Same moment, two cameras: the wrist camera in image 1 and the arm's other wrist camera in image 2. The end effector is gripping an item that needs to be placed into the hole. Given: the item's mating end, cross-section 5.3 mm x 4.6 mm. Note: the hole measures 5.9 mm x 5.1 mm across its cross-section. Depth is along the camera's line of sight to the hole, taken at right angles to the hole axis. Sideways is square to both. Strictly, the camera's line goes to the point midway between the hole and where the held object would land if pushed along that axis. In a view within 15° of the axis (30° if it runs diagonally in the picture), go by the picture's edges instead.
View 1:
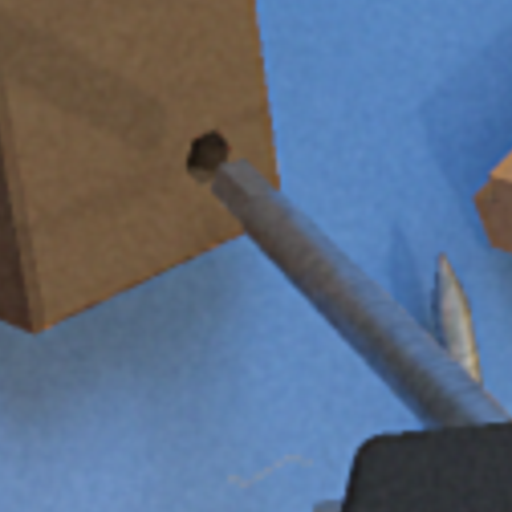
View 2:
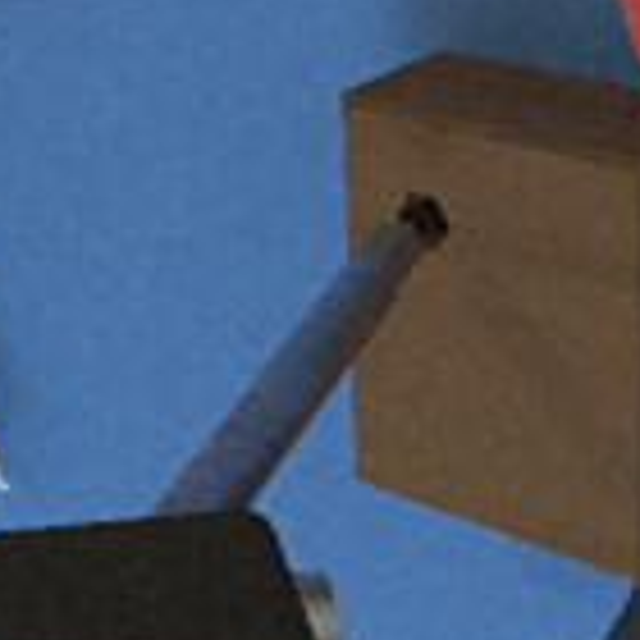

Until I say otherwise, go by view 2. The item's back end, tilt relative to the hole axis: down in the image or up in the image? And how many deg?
Down, 11 deg
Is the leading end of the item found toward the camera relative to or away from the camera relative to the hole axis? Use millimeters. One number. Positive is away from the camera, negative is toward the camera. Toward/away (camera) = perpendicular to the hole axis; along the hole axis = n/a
-2.0
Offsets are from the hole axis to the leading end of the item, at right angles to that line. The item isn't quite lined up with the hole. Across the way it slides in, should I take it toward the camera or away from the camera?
away
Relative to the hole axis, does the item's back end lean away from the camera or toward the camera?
Toward
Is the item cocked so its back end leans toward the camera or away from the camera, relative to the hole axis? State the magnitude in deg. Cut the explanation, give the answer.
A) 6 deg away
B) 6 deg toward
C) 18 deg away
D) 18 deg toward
D
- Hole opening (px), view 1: [208, 158]
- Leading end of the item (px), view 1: [234, 182]
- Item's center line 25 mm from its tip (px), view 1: [323, 273]
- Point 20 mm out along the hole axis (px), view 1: [339, 198]
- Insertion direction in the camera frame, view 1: [-0.75, -0.11, 0.65]
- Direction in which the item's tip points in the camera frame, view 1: [-0.46, -0.20, 0.86]
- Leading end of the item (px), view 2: [397, 245]
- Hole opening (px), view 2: [422, 220]
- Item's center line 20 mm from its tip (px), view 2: [332, 333]
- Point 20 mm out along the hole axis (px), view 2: [282, 291]
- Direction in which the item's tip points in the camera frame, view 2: [0.46, -0.25, 0.85]
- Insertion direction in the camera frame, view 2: [0.75, -0.23, 0.62]
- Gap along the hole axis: 6.7 mm
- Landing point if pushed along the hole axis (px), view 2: [442, 222]
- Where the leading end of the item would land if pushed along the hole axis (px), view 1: [192, 168]
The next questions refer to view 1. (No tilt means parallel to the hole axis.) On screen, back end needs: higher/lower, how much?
Higher, 12°
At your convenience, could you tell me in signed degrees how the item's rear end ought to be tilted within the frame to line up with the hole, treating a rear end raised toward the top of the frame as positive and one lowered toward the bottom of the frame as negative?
+12°
